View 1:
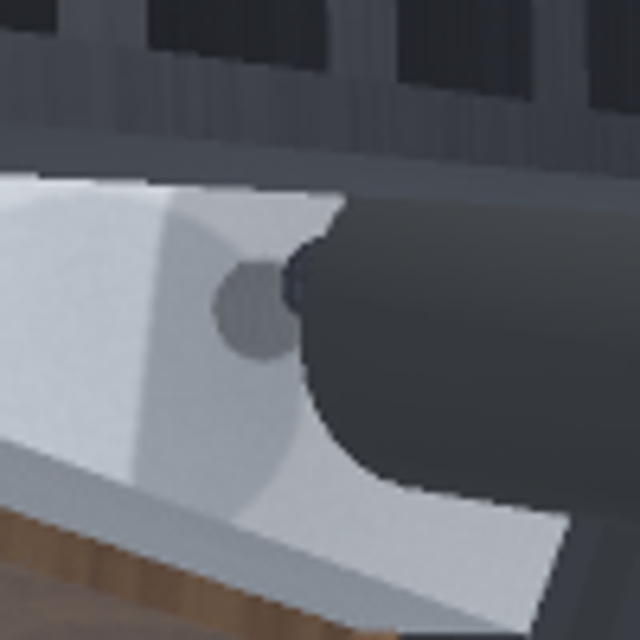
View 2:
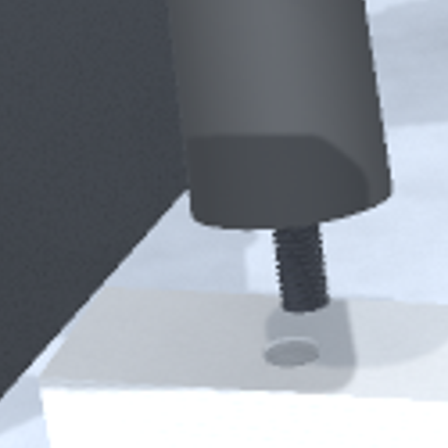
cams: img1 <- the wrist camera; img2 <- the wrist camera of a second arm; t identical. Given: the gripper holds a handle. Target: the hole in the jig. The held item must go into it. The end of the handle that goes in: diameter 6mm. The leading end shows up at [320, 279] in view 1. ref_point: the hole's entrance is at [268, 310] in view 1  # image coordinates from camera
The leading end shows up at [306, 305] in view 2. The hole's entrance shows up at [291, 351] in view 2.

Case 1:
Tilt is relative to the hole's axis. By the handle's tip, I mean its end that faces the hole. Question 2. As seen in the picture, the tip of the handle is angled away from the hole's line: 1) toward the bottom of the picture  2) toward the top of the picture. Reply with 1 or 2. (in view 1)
2
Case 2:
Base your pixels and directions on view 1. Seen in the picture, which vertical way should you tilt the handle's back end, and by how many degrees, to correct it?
Up, 11°
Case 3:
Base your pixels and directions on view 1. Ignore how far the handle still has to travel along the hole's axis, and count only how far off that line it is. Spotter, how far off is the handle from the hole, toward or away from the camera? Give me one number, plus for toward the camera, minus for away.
+1.9 mm
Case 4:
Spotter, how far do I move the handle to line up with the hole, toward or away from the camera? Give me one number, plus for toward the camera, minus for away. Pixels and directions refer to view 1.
-1.9 mm
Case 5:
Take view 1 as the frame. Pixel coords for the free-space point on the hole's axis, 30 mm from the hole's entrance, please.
[629, 298]
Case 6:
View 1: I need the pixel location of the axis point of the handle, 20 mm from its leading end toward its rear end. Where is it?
[564, 327]
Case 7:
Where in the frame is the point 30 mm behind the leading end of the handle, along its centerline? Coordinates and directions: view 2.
[273, 56]
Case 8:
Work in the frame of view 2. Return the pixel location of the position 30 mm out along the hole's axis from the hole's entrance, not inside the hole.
[269, 123]
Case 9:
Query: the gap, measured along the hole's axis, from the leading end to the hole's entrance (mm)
7.0 mm
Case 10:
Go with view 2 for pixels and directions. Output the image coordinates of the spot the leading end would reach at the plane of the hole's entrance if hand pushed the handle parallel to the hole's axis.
[310, 355]
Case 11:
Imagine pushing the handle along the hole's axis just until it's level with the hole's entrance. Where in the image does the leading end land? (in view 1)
[239, 282]
